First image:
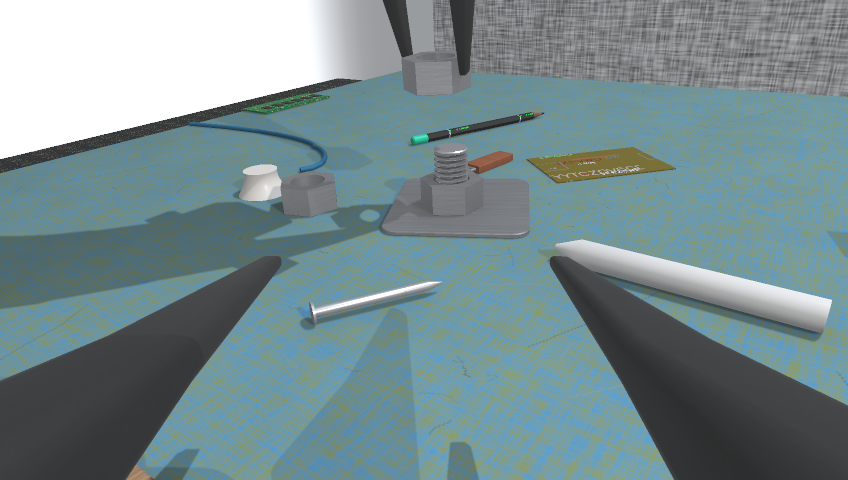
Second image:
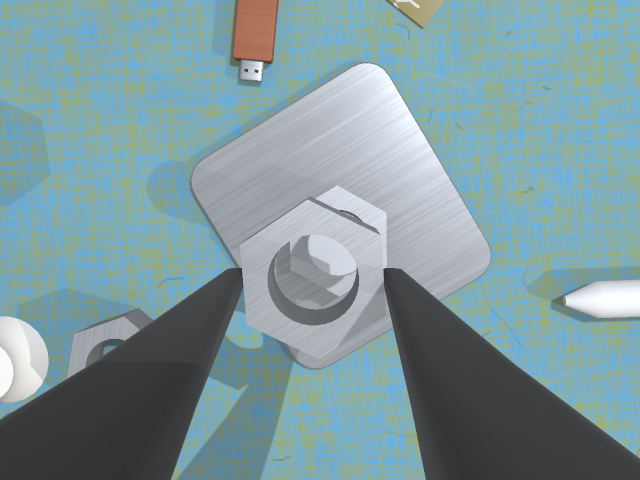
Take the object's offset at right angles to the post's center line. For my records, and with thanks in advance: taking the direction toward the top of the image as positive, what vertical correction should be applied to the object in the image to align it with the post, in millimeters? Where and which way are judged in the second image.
+3.3 mm
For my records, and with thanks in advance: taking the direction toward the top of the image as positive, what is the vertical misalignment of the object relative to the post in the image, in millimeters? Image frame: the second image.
-3.3 mm
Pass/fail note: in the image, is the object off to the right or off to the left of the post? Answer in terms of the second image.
Off to the left
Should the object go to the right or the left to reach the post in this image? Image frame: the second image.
The right
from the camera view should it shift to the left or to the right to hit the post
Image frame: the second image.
to the right
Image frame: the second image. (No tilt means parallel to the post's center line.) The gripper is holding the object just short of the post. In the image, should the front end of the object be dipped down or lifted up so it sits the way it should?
down
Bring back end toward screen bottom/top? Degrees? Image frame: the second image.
Toward screen top, 2°
